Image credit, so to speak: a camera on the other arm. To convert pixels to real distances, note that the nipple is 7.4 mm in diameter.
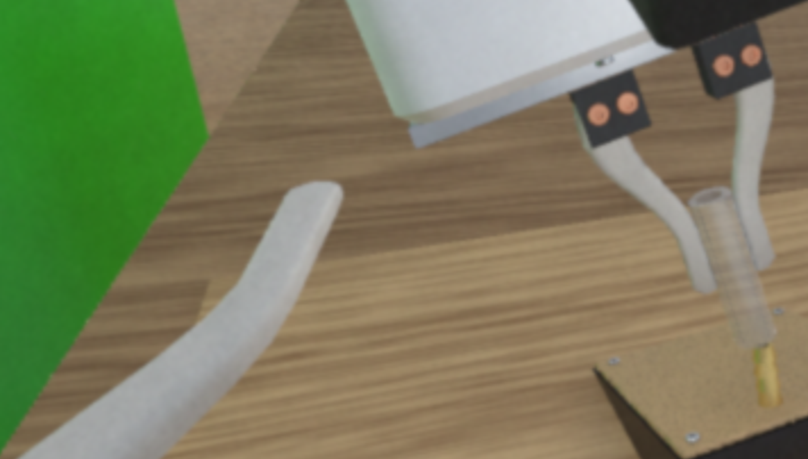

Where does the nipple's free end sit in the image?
(762, 344)

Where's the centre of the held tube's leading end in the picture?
(756, 337)

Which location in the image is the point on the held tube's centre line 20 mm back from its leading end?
(735, 277)

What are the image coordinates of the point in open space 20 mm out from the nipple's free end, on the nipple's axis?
(753, 278)

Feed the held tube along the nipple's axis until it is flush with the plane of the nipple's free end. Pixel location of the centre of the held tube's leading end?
(757, 346)

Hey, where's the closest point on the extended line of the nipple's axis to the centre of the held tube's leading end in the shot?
(761, 335)

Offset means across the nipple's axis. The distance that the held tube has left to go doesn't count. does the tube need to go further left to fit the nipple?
no

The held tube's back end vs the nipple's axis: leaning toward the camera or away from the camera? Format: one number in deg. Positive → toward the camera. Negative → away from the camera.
+8

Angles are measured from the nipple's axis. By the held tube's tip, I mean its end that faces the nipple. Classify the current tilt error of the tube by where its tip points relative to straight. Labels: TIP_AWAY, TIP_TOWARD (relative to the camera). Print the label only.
TIP_AWAY

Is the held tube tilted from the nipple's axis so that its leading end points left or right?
Right

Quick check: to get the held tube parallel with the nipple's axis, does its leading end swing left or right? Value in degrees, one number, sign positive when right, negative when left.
-9

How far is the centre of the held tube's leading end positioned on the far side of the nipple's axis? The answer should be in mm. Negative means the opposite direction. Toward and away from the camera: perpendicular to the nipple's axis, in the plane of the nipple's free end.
-1

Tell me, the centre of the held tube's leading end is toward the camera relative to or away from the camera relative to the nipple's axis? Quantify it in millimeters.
1 mm toward
